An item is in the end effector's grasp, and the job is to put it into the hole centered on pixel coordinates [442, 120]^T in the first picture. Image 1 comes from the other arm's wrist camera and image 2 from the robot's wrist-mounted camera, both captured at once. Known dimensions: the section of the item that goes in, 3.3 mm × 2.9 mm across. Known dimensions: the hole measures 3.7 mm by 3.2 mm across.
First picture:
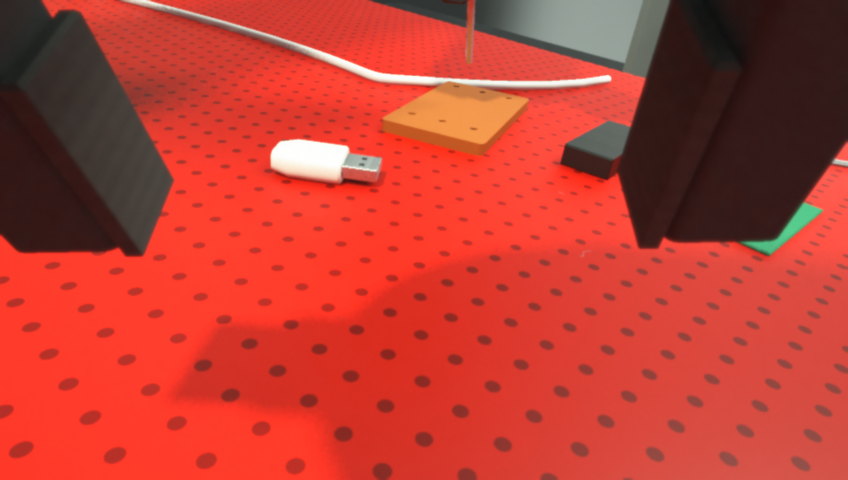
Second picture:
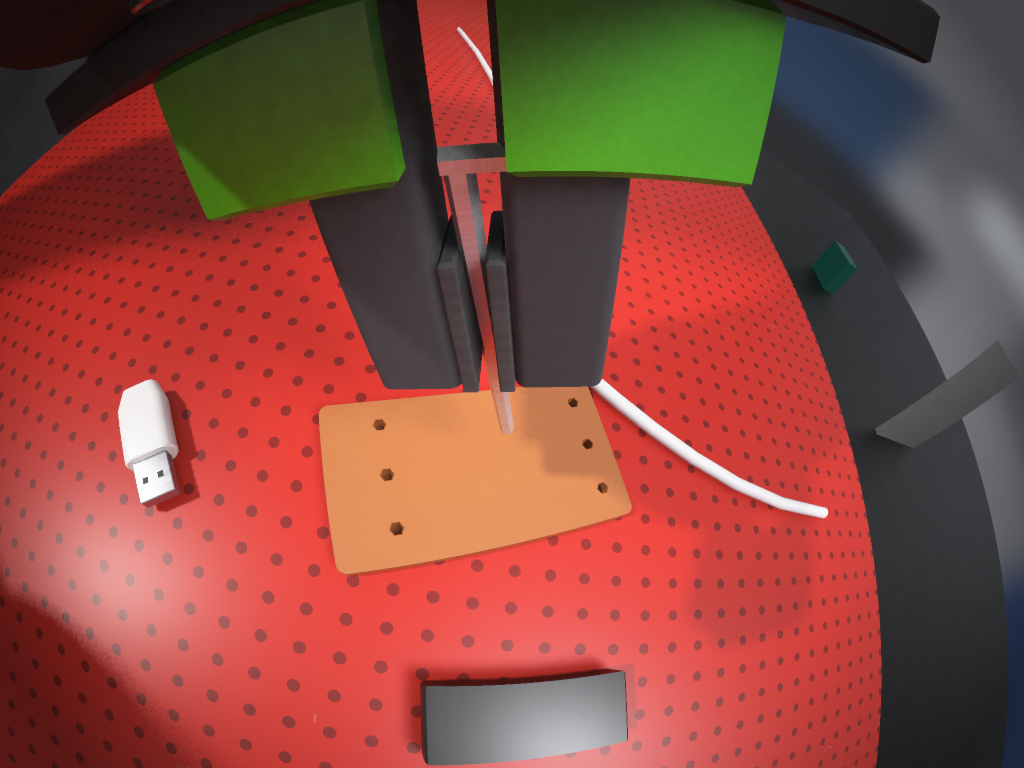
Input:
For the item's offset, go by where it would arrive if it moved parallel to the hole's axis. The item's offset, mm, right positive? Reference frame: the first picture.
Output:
8.0 mm

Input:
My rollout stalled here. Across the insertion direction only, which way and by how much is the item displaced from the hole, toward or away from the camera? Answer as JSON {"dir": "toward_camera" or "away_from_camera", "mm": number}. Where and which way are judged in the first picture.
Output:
{"dir": "away_from_camera", "mm": 26.7}

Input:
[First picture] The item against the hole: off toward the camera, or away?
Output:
away

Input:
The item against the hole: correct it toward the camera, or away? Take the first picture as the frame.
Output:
toward the camera

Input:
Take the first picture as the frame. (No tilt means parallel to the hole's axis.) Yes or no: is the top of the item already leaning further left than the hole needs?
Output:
yes

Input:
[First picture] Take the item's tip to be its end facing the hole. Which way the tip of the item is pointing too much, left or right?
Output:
It points too much to the right.

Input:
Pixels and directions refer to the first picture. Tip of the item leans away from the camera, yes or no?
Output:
Yes

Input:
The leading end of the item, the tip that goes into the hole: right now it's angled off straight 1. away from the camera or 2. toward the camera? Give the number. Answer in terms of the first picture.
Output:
1

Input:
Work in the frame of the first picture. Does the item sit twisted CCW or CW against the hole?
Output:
It sits twisted 16° CW.
